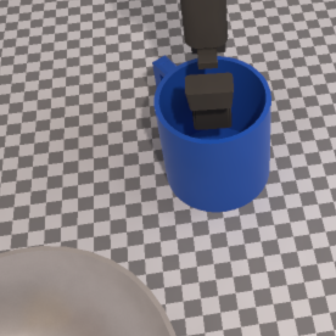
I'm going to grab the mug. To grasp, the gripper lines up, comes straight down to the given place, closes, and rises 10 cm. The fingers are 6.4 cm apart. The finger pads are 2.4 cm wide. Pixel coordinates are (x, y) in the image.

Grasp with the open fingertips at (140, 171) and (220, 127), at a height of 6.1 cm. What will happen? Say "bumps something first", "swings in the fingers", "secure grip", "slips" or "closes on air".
secure grip
